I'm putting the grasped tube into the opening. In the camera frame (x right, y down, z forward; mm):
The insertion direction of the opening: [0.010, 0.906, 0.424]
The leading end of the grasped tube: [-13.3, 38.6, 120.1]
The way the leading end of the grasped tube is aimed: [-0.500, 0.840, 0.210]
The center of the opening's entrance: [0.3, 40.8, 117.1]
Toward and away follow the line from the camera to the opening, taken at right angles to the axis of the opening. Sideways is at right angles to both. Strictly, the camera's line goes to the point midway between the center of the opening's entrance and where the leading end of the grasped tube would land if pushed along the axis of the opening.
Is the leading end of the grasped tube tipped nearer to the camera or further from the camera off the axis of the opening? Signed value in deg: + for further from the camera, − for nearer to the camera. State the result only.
-8.4
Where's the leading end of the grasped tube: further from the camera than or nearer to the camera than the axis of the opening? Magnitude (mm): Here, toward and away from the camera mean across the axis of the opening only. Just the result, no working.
Further, 4.8 mm
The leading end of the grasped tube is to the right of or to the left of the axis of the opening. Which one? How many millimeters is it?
Left, 13.2 mm
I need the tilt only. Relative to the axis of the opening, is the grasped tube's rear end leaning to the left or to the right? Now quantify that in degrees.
Right, 31.3 degrees
